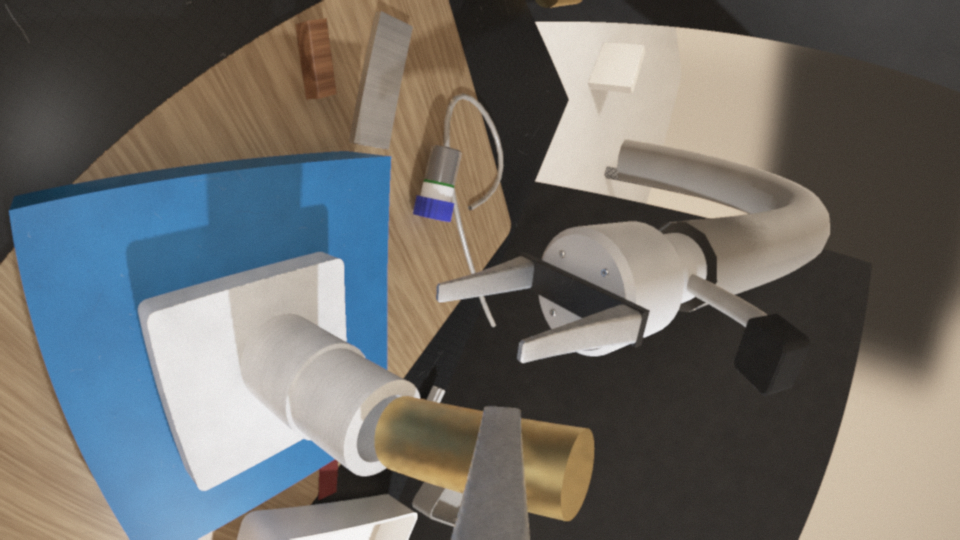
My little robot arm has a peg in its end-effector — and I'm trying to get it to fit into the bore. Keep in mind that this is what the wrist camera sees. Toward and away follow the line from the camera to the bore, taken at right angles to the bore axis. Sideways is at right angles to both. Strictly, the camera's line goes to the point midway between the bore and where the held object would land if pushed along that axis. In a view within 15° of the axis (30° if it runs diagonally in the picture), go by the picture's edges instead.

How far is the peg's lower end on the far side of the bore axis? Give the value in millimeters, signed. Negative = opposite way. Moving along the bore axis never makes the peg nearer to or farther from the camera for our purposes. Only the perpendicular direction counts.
1
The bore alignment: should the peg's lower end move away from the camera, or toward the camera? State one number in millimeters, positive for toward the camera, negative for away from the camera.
1
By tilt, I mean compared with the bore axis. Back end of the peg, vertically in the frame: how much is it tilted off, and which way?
11.8°, up
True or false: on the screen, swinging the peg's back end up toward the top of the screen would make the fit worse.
True
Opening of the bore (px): (384, 429)
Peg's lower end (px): (401, 433)
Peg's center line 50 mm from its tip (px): (528, 465)
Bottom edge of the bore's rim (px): (365, 461)
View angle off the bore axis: 56.6°
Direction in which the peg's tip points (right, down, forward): [-0.85, 0.00, 0.52]
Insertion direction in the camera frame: [-0.82, -0.25, 0.51]
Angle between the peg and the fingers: 66.4°
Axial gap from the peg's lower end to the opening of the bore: 6 mm
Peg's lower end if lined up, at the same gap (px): (396, 436)
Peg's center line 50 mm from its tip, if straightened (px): (522, 499)
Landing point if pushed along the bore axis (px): (389, 425)
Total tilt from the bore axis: 14.6°
